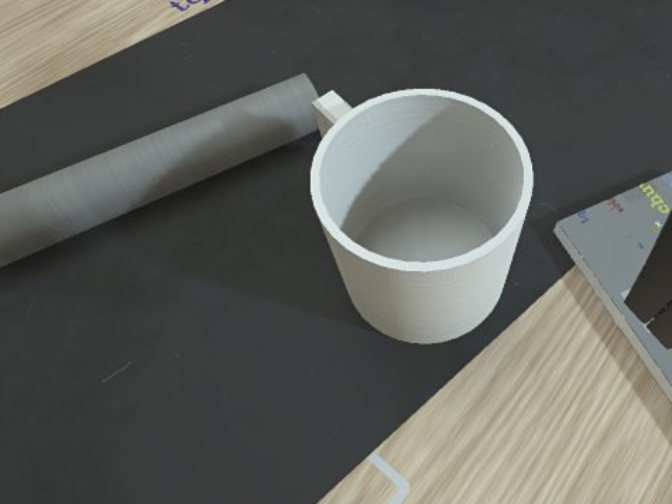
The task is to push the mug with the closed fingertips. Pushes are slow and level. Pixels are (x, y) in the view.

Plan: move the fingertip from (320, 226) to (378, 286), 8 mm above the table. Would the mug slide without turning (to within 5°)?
No.
